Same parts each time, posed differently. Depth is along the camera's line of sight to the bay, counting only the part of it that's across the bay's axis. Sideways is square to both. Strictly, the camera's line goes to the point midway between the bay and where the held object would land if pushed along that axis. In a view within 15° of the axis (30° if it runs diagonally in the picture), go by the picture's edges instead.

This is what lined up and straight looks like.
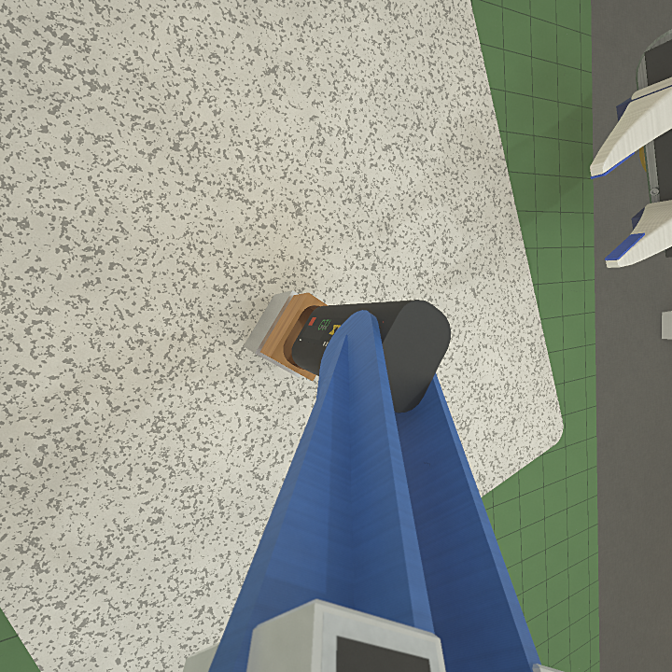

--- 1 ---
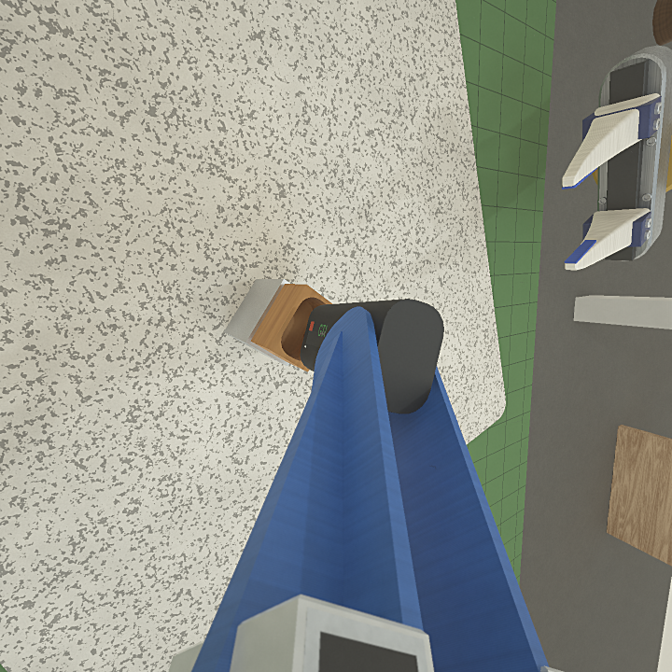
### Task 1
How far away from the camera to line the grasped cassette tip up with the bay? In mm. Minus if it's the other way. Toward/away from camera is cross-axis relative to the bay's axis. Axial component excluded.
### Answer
-1.4
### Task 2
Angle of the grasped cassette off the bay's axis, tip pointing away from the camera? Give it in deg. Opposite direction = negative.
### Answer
13
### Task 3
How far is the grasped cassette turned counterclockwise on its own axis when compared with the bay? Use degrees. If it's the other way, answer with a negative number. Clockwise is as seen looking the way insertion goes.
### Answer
17

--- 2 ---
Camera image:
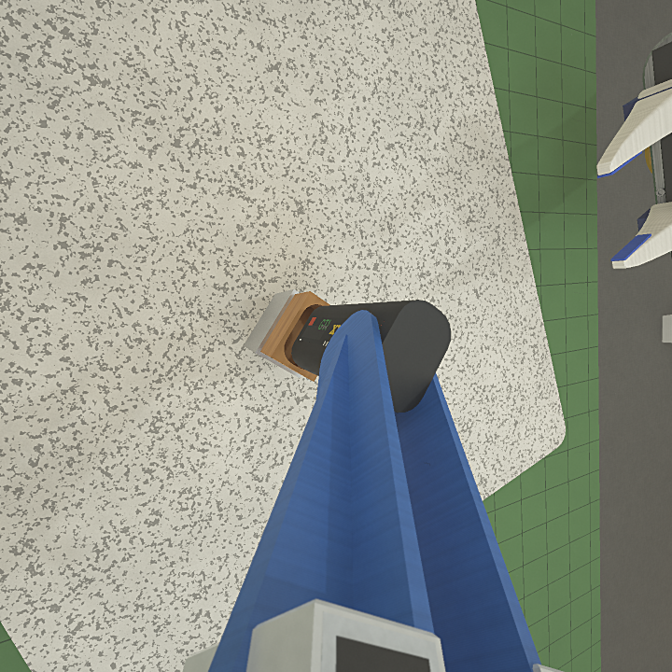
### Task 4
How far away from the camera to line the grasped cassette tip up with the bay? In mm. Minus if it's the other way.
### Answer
-0.4
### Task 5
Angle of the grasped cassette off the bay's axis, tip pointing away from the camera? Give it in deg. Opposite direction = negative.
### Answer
0
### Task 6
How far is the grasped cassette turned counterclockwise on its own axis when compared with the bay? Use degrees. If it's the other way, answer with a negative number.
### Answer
0

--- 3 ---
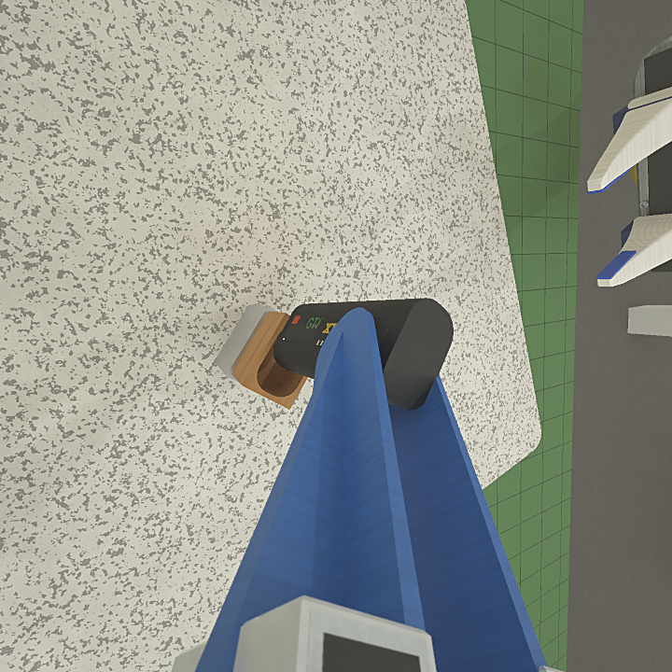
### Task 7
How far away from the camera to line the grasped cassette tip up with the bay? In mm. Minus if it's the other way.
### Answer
-0.9
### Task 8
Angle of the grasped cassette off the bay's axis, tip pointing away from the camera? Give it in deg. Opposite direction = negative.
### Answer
-5
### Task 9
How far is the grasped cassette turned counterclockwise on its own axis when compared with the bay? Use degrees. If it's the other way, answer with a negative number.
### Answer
0

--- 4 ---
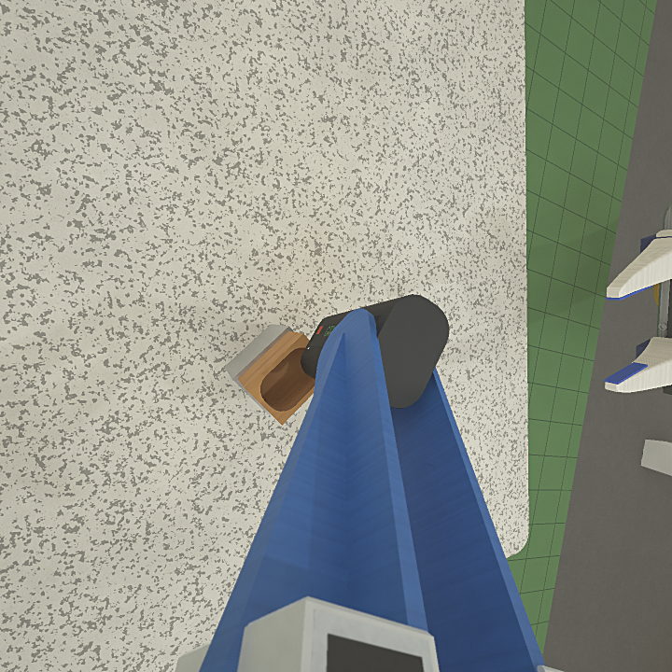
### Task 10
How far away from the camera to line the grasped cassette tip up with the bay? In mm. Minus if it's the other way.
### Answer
-7.3
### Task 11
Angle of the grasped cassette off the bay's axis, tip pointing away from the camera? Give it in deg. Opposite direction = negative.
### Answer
6
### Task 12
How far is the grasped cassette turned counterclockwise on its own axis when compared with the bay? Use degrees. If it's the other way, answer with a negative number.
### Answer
17

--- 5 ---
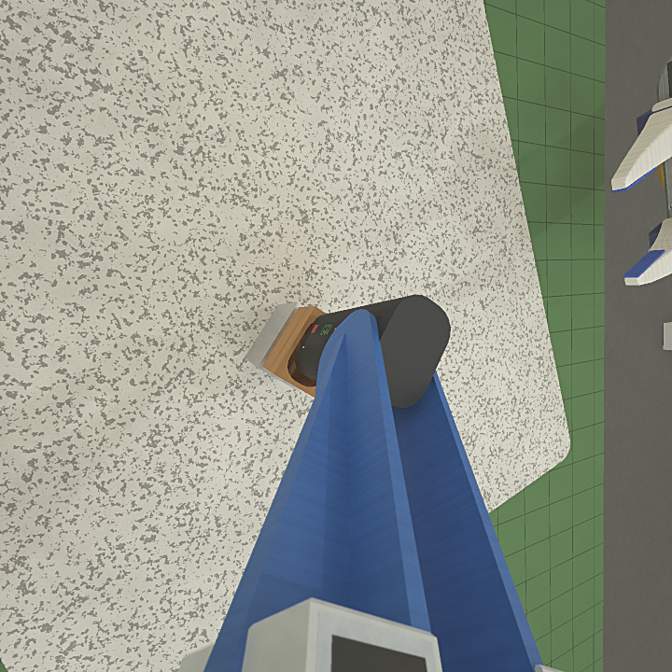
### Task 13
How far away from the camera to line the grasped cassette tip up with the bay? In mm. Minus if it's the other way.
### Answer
-0.7
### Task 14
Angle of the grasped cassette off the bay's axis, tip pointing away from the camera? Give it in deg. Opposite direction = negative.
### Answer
2
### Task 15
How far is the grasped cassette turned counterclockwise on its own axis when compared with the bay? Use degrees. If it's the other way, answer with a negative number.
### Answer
1

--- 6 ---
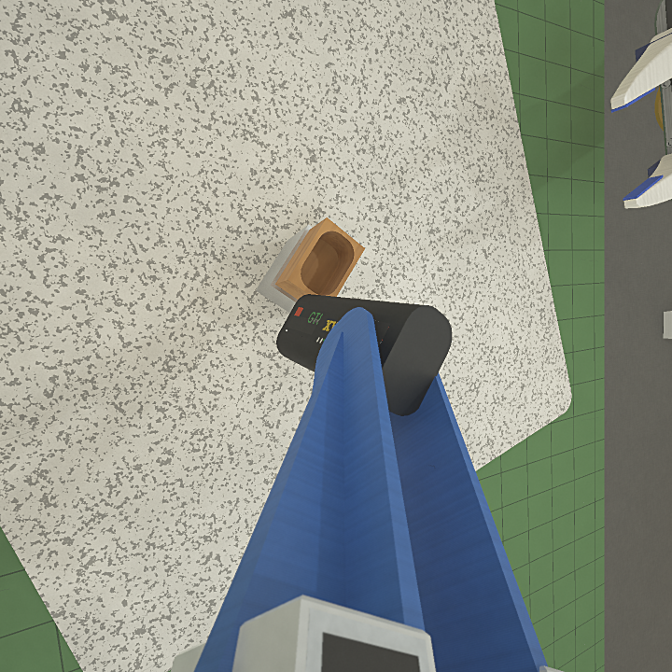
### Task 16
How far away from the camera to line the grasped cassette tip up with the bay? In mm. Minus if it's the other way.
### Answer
19.1
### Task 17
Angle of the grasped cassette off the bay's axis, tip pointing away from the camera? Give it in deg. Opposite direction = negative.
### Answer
-7
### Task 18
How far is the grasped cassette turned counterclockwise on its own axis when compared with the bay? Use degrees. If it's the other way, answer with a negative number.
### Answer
2

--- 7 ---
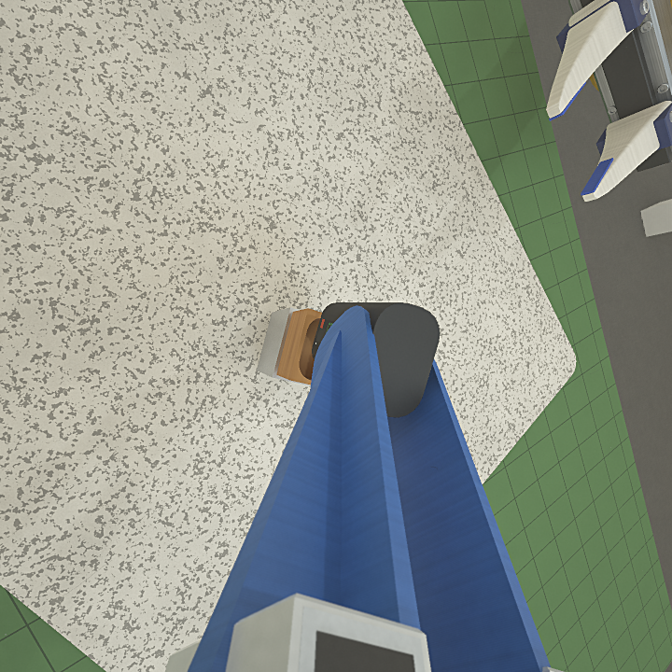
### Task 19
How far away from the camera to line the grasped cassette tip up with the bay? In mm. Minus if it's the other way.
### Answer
-1.1
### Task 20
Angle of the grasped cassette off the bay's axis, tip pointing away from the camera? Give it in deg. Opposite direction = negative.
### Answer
10
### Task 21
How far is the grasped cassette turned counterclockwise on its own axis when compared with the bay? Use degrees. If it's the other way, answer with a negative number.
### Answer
0
